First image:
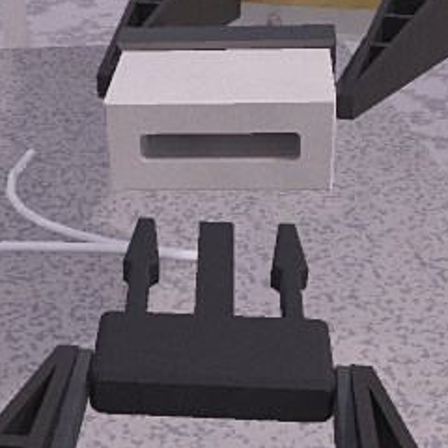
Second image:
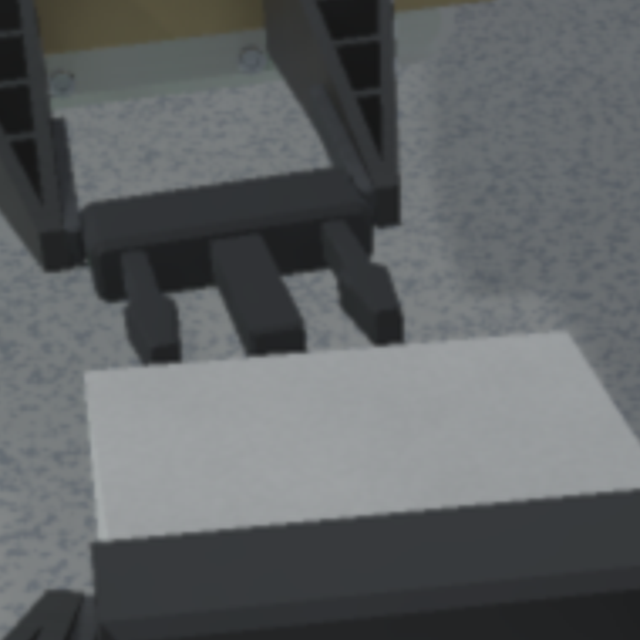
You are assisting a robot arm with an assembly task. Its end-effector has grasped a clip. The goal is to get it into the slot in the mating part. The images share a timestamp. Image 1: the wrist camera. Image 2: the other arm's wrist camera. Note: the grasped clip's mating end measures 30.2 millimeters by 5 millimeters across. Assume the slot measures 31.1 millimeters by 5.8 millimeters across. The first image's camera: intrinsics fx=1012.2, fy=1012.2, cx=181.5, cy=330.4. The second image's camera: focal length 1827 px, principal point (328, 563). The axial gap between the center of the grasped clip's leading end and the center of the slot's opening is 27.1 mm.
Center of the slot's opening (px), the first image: (219, 147)
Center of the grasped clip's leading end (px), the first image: (216, 232)
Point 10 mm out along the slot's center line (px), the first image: (217, 169)
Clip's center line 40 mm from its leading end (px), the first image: (212, 381)
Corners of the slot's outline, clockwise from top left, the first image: (139, 134), (301, 132), (300, 160), (141, 161)
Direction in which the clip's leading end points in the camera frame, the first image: [0.04, -0.60, 0.80]
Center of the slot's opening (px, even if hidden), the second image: (329, 439)
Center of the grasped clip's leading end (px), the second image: (279, 348)
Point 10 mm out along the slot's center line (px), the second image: (311, 389)
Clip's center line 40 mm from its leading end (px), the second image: (220, 223)
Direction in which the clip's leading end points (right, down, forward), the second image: [0.21, 0.49, -0.85]
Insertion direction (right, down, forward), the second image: [0.18, 0.54, -0.82]
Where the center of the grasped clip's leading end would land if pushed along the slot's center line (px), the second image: (324, 477)
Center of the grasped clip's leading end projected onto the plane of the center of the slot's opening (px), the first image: (222, 166)
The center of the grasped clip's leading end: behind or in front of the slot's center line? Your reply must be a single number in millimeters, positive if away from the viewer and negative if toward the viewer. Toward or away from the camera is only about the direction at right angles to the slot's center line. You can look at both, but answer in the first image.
+4
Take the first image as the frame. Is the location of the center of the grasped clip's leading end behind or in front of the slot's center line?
Behind
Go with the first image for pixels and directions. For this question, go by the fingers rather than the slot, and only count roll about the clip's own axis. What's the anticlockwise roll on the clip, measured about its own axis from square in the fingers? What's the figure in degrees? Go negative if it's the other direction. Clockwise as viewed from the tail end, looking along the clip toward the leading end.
-0.1
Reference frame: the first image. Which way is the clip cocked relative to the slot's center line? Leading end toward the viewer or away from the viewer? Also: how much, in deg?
Toward, 3.0°
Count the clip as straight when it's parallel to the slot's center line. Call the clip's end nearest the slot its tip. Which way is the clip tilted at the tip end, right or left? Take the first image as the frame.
Left
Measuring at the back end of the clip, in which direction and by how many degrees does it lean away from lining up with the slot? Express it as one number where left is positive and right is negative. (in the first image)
-2.2°
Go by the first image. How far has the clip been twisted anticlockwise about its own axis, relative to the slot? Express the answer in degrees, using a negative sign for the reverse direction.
-3.8
